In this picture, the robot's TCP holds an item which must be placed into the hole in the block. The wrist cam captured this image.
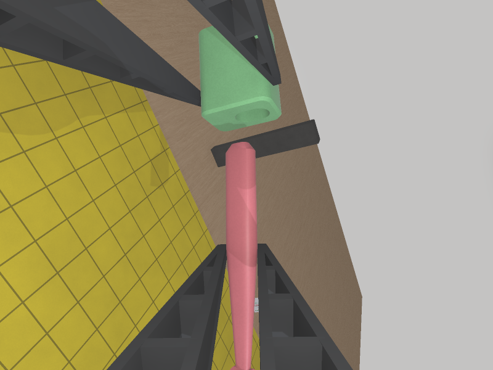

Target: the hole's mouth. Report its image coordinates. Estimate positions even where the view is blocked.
(252, 115)
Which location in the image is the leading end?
(240, 144)
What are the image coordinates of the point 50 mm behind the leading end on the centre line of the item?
(241, 250)
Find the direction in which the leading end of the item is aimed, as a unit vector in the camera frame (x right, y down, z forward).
[-0.02, -0.98, 0.18]
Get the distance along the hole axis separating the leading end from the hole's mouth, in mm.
19 mm
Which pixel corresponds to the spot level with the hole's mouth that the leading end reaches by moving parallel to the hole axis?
(237, 108)
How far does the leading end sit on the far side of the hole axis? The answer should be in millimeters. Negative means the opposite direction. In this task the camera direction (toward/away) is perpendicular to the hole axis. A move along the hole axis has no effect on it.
-9
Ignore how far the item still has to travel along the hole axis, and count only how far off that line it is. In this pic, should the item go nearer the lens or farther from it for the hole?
Farther
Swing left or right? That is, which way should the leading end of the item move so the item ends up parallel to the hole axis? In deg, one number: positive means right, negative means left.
-3
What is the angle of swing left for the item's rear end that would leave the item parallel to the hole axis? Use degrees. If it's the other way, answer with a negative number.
-3
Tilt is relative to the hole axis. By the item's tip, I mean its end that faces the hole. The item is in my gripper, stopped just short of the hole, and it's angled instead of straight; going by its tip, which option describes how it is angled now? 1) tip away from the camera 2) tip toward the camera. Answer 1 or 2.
2
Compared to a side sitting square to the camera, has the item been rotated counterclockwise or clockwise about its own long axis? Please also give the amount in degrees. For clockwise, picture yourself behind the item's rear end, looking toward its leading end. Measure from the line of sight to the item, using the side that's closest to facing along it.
Counterclockwise, 34°
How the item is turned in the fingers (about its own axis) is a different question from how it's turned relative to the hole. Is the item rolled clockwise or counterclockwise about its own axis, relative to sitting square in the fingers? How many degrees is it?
Counterclockwise, 31°
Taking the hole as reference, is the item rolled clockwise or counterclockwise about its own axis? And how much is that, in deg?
Counterclockwise, 11°
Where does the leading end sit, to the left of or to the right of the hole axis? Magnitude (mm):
Left, 7 mm
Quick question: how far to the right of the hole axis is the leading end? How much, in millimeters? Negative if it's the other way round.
-7
